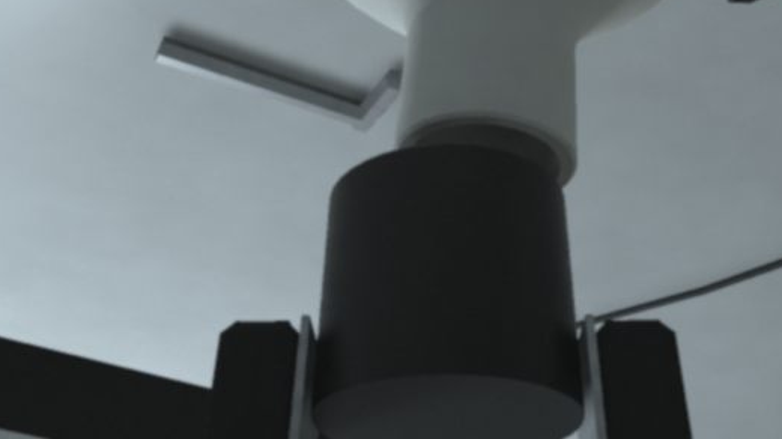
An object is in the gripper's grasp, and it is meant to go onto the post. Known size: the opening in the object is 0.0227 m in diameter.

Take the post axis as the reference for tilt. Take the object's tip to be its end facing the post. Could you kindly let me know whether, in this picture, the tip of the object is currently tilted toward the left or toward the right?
The tip is tilted toward the left.
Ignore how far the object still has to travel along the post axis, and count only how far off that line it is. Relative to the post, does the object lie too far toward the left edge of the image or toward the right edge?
It lies too far toward the left edge.
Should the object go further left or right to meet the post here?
right
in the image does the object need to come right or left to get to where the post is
right
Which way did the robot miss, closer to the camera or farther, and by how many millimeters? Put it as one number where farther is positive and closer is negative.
+1.1 mm
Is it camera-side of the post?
No.
